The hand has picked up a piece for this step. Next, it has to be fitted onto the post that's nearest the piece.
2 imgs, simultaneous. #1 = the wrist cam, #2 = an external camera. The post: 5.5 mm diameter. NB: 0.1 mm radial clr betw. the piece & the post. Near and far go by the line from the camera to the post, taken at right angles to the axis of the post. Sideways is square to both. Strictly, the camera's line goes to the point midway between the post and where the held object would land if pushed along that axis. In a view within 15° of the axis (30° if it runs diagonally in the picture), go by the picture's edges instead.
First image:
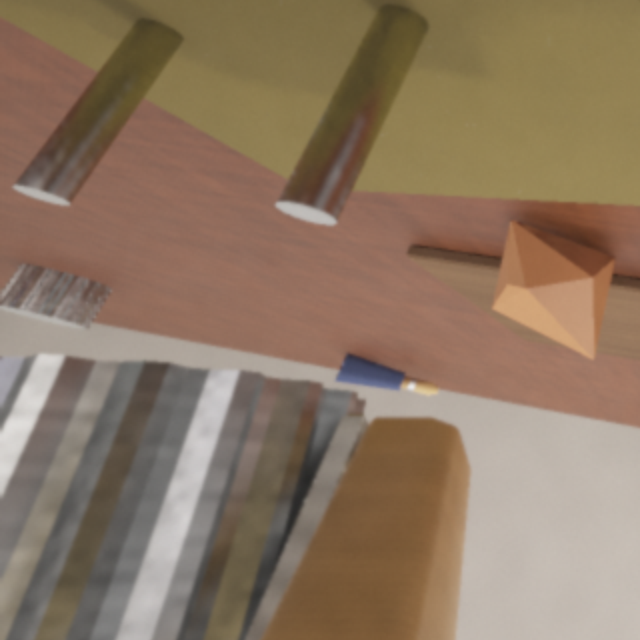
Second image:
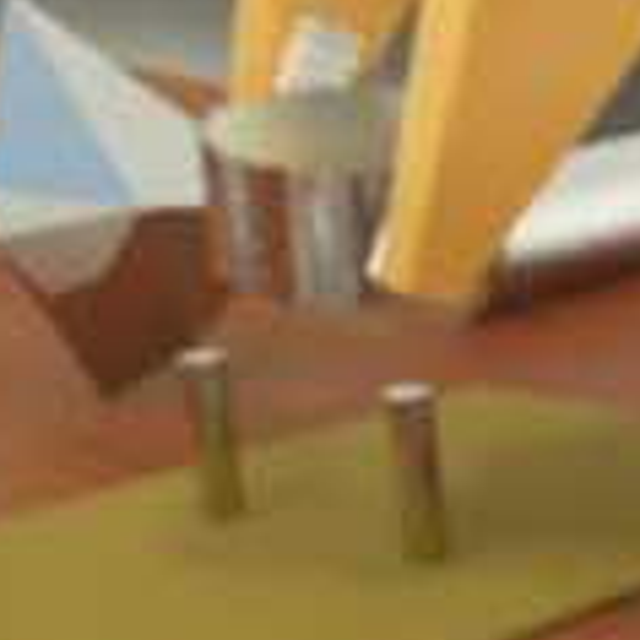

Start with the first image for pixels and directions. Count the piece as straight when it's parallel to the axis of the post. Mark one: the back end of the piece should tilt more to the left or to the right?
left
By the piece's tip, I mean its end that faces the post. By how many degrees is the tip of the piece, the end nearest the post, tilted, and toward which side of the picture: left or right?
9° to the left
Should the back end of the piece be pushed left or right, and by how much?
Left, 9°
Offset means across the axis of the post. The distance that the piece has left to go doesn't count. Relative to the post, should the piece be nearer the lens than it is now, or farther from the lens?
Nearer
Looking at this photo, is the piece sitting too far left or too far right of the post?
It's sitting too far left.
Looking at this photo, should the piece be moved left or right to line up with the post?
It should be moved right.
